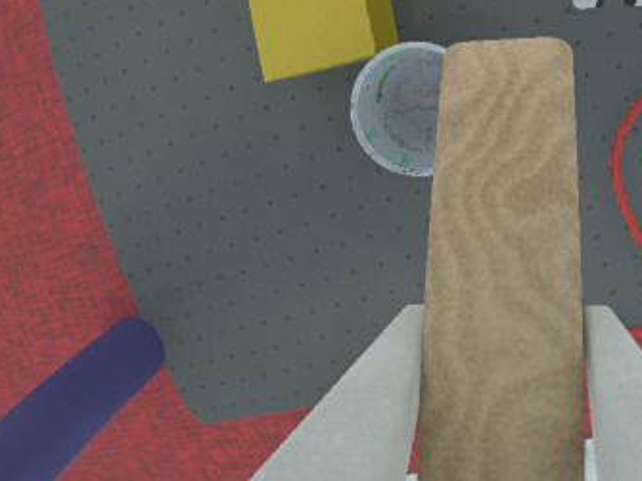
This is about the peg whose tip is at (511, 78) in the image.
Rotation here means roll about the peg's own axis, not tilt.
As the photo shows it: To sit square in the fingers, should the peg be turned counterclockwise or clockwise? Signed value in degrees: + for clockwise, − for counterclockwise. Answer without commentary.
5
